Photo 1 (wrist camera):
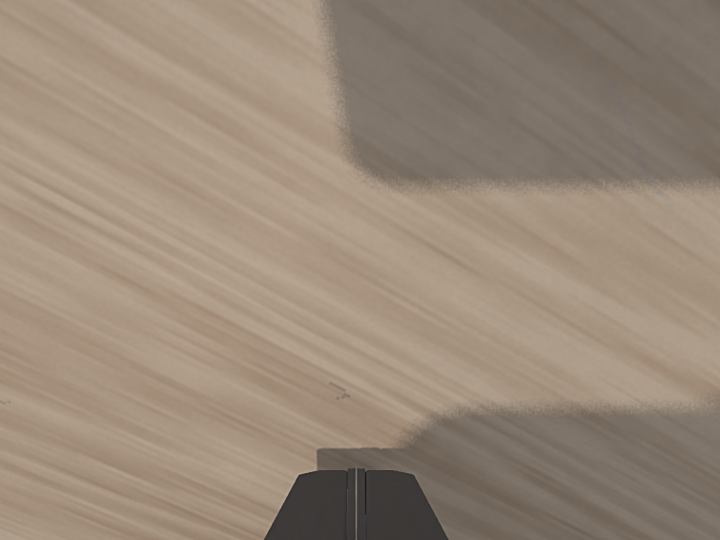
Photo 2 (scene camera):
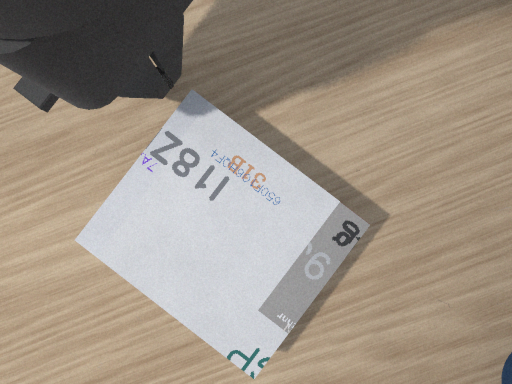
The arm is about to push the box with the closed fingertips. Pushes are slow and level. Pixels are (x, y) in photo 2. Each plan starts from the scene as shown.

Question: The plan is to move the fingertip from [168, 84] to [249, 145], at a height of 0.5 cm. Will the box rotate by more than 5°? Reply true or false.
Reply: true

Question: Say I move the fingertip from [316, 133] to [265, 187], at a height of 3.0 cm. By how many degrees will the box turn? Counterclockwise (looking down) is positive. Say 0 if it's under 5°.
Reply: 0

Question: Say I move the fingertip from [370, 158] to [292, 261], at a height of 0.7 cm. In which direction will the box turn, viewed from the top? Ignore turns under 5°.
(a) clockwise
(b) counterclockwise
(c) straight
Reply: a

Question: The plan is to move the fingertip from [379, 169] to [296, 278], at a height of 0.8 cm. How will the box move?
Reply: It slides, and turns clockwise by about 35° (seen from above).
